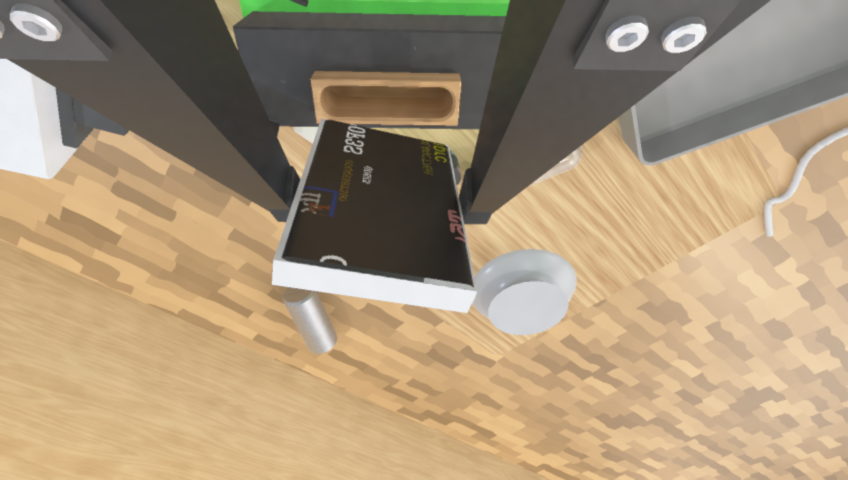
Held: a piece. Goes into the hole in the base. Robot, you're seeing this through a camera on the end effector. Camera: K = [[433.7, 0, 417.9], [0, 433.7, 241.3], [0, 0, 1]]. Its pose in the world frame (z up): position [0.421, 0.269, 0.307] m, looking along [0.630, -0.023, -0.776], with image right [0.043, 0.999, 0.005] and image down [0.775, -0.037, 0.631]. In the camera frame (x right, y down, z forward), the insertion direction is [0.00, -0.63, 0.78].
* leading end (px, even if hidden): (385, 142)
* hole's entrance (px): (386, 103)
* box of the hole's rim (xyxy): [319, 86, 452, 119]
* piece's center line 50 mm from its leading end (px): (382, 205)
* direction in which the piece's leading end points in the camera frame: [-0.03, -0.63, 0.77]
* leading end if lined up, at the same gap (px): (384, 120)
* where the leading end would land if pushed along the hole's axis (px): (388, 124)
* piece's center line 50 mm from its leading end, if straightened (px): (378, 205)

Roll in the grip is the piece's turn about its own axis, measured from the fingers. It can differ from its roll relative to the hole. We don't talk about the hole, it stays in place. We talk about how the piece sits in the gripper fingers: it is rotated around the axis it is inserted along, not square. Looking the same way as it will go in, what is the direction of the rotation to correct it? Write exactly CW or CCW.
CCW

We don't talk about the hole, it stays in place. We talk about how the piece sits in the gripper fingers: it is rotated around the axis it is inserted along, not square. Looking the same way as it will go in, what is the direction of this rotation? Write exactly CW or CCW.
CW

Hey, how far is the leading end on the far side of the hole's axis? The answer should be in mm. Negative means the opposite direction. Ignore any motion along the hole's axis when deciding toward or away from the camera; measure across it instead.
10.1

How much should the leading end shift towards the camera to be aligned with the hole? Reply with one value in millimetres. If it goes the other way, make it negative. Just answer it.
10.1

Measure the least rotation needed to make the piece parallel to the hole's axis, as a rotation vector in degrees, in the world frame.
[2, 0, 0]

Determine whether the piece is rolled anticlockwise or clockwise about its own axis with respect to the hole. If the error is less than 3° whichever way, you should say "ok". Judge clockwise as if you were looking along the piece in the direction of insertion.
clockwise

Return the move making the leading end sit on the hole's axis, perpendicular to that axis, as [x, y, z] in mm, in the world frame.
[-10.2, 0.3, 0.0]

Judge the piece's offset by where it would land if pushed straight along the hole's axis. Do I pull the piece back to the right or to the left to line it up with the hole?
left

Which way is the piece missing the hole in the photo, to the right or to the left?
It's missing it to the right.

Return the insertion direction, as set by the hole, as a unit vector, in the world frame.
[0.00, 0.00, -1.00]

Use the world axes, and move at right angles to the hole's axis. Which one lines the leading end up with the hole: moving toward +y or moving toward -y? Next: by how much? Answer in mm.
+y, 0.3 mm

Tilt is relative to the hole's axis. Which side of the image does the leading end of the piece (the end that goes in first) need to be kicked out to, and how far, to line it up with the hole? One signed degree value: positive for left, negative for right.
-1.7°

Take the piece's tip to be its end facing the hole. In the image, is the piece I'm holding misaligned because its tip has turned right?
No
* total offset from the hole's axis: 10.2 mm
